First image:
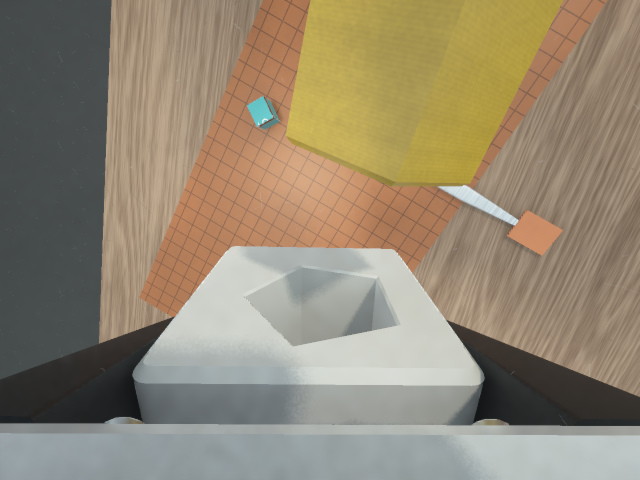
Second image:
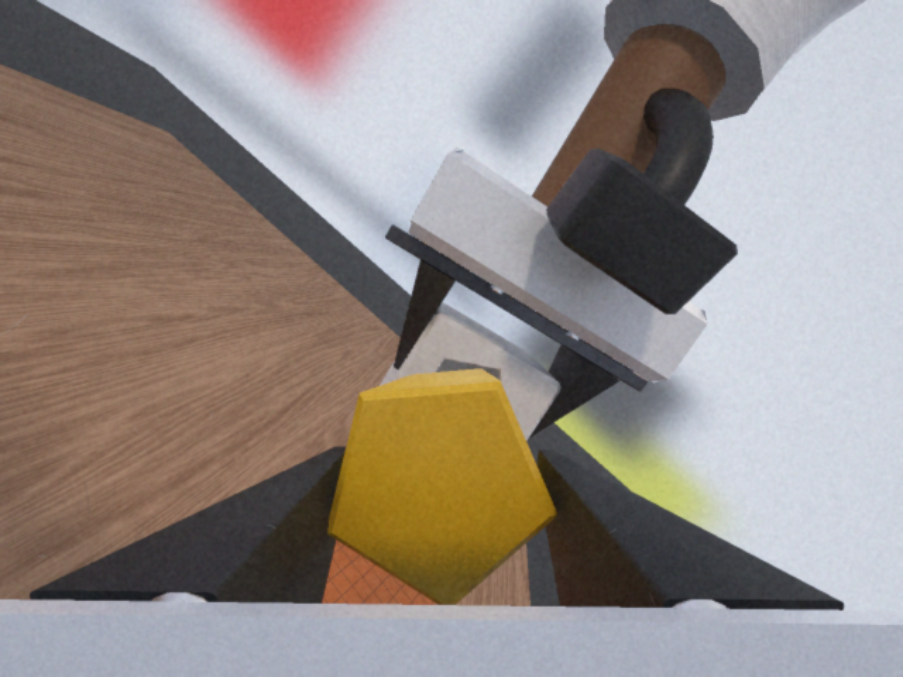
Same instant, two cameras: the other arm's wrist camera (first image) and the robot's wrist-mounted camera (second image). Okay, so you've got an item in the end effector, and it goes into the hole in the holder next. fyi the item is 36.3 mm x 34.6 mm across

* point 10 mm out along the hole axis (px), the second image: (465, 410)
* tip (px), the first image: (374, 159)
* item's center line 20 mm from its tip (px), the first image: (411, 47)

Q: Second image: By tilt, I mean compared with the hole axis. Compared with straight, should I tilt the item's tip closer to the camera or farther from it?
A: Closer to the camera.

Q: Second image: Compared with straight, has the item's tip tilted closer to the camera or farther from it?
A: Farther from the camera.
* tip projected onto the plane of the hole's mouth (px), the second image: (445, 385)

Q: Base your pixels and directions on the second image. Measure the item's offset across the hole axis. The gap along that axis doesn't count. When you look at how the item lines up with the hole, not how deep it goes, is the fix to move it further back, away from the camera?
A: Yes

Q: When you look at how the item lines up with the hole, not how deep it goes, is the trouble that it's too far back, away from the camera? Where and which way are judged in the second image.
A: No
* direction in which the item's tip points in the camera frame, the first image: [-0.24, 0.85, 0.47]

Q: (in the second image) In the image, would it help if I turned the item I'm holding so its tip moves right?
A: No

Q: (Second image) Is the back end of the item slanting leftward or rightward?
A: It slants leftward.

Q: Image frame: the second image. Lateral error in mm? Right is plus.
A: -5.6 mm

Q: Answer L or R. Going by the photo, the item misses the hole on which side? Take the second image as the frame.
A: L
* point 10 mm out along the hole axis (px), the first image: (324, 258)
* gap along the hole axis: 33.2 mm
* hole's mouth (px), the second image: (462, 401)
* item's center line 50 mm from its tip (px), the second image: (443, 455)

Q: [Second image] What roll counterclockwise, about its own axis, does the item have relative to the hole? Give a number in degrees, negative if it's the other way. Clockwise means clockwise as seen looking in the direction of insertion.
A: 18
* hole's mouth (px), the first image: (322, 295)
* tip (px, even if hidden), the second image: (450, 418)
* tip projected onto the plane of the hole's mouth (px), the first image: (362, 300)

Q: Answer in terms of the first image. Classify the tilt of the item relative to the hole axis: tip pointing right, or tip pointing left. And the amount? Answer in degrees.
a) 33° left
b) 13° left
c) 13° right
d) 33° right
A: b

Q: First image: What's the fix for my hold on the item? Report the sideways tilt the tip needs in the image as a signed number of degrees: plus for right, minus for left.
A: 13°

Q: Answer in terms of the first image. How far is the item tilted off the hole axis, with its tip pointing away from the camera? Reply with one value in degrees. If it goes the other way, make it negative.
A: 9
